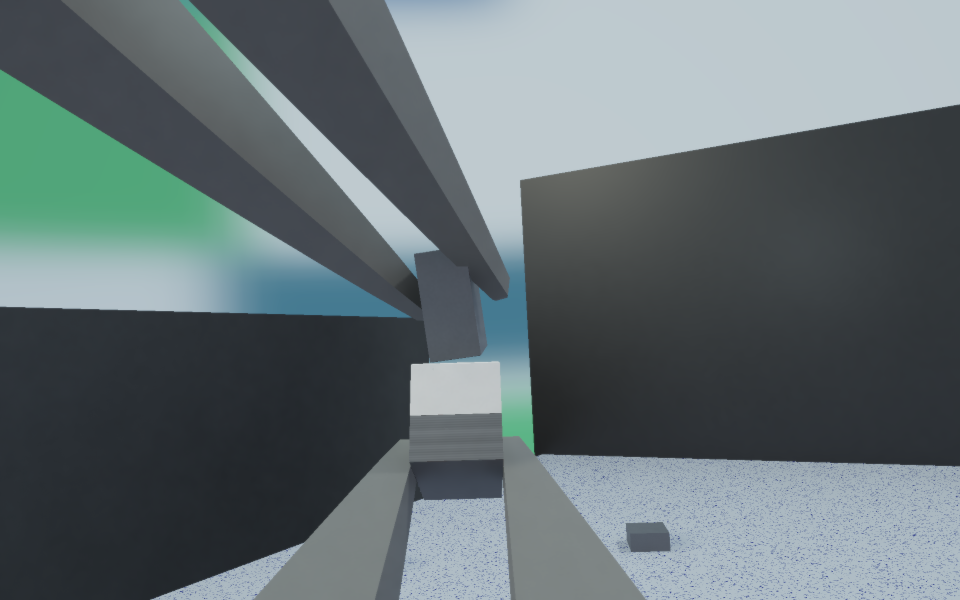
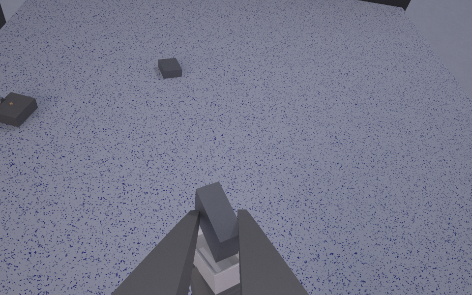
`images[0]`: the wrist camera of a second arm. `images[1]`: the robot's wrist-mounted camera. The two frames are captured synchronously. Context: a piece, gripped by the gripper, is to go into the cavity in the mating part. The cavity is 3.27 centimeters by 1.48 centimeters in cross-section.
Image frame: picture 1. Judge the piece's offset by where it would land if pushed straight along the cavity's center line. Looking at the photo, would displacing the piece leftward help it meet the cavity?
Yes
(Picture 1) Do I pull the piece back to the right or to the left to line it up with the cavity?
left
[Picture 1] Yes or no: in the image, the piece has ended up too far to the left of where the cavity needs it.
No
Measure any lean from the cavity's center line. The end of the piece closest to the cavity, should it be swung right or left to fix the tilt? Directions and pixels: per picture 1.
It should be swung left.
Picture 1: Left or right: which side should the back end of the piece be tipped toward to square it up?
Right
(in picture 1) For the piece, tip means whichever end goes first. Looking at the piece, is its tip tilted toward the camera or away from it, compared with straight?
away
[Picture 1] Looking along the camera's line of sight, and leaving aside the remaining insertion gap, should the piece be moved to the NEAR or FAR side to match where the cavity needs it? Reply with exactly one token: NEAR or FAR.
FAR
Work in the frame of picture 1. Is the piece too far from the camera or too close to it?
Too close to the camera, by 1 mm.
